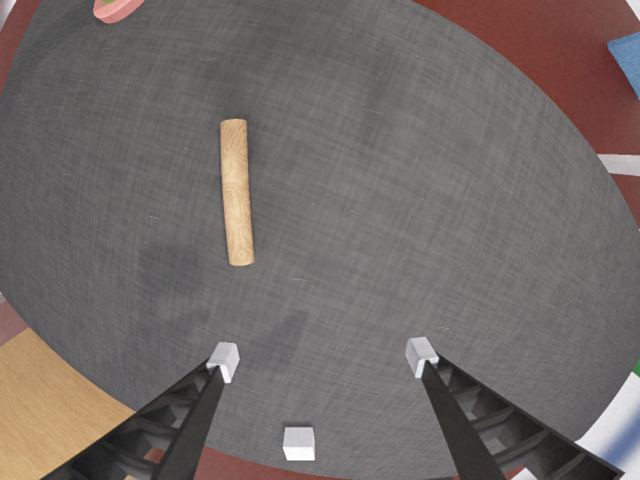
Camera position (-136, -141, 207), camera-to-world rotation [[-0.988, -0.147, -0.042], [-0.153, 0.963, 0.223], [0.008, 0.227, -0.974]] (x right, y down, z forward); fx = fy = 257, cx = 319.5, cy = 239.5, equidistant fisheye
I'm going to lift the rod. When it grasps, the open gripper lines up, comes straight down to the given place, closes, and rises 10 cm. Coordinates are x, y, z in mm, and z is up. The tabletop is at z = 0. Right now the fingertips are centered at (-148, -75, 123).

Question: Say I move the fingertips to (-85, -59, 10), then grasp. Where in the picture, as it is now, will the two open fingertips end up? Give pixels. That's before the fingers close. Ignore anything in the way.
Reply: (205, 271) and (283, 271)

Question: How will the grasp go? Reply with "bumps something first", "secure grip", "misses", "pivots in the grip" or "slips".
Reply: misses

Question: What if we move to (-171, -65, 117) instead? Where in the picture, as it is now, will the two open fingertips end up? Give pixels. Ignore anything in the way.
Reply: (292, 369) and (440, 357)

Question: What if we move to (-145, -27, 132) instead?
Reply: (232, 429) and (374, 431)
